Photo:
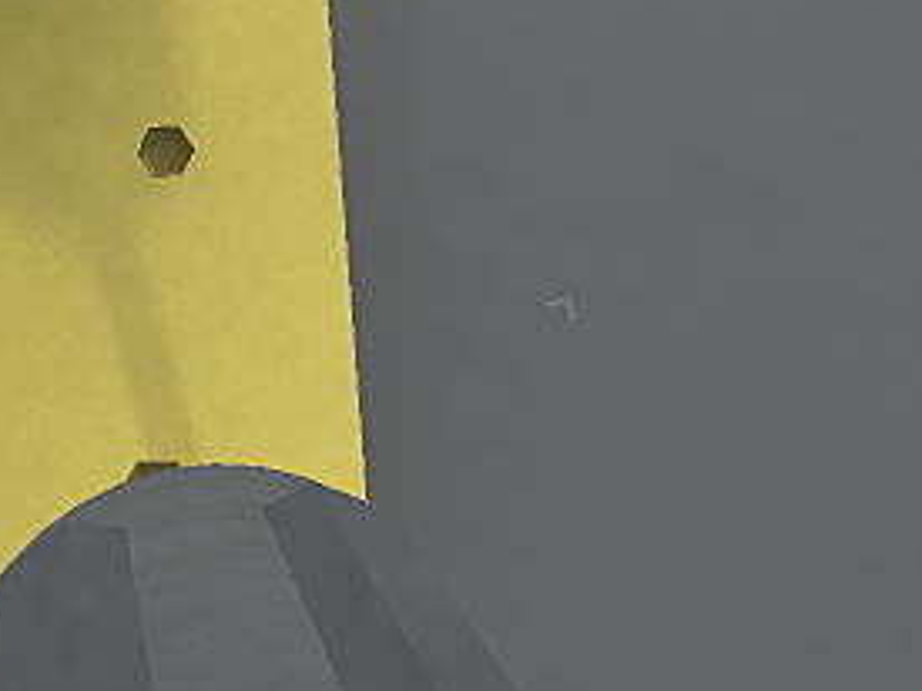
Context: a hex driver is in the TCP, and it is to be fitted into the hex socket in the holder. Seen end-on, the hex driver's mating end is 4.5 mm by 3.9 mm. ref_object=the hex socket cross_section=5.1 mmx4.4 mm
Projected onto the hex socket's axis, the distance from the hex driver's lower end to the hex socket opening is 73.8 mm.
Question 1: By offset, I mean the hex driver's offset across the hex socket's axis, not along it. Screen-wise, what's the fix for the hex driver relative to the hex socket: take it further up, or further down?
Take it further up on the screen.
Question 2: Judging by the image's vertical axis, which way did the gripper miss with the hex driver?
Down
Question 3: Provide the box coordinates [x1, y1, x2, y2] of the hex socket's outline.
[138, 125, 193, 177]
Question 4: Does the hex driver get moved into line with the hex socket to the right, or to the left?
left
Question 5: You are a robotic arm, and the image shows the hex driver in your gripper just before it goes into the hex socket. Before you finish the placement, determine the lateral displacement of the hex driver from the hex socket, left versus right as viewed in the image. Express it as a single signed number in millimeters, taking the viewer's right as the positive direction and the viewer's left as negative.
+4.1 mm
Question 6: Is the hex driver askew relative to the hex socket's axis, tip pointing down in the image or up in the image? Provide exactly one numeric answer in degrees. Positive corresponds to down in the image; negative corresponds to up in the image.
0.3
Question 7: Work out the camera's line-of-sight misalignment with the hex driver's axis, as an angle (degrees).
12.8°
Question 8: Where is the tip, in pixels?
[157, 495]
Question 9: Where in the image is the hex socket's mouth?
[165, 151]
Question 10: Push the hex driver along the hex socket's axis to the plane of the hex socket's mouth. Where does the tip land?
[212, 304]
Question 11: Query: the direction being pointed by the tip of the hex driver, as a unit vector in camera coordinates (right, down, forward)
[-0.12, 0.01, 0.99]
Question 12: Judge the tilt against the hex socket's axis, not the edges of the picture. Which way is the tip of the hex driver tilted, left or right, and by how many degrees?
Left, 6.8 degrees
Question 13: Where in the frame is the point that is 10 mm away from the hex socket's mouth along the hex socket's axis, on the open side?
[158, 160]
